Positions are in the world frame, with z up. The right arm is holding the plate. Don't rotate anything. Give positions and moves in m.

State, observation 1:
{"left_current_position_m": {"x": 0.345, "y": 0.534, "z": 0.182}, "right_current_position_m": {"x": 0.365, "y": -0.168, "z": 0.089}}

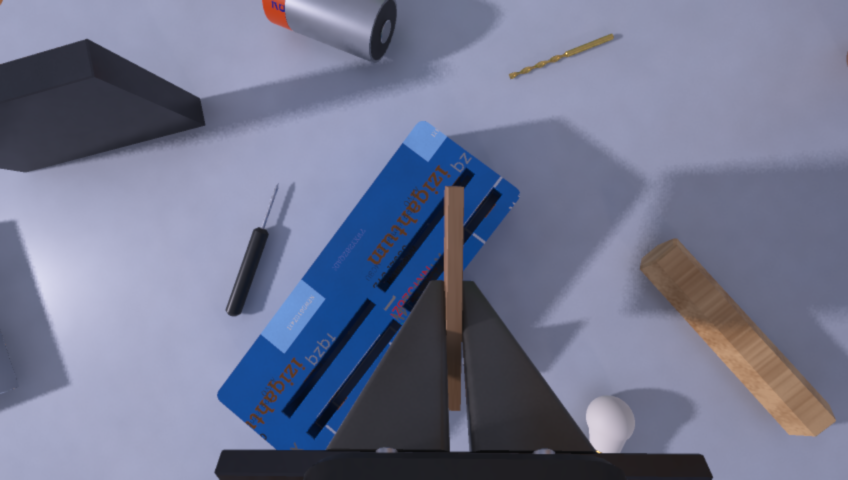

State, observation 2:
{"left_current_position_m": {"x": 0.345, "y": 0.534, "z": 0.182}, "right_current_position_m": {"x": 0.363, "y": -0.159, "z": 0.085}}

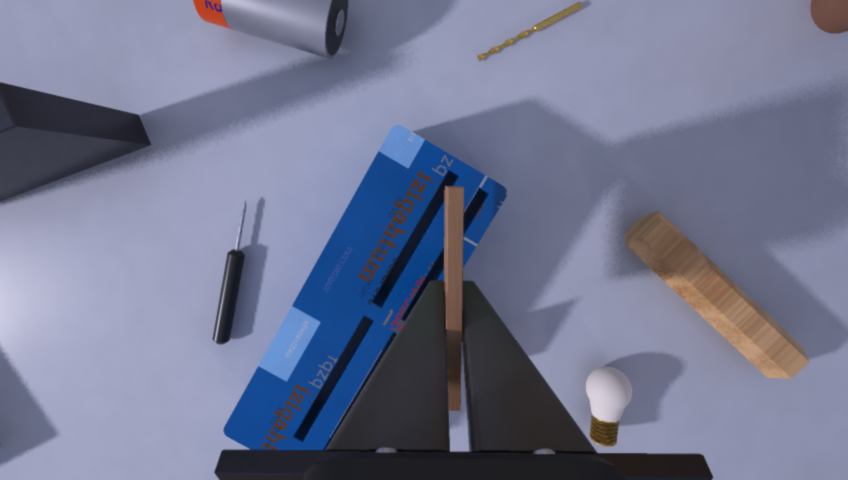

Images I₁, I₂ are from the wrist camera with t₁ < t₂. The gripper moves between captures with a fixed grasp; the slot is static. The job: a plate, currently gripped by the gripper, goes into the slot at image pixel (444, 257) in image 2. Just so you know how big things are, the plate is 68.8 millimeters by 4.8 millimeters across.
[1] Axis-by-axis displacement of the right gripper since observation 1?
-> {"x": -0.002, "y": 0.009, "z": -0.004}

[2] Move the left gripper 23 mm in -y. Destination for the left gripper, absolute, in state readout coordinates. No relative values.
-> {"x": 0.345, "y": 0.511, "z": 0.182}
